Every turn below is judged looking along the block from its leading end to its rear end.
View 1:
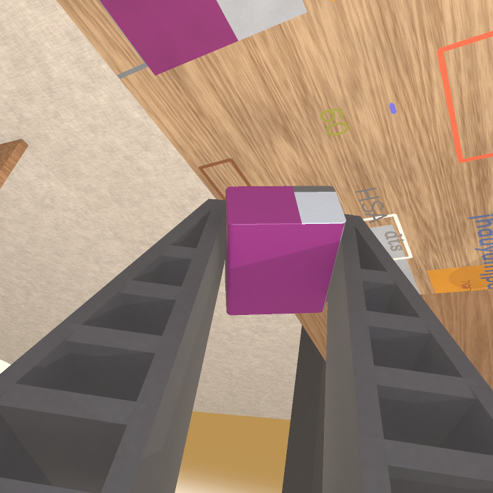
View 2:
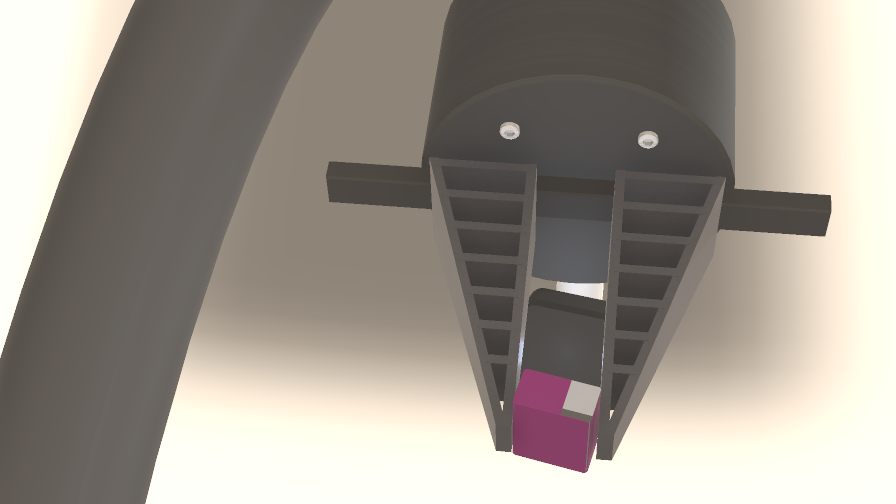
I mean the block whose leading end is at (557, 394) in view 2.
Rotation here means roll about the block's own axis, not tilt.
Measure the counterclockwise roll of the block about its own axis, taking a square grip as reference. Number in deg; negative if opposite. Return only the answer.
-11.7

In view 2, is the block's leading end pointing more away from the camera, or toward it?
toward
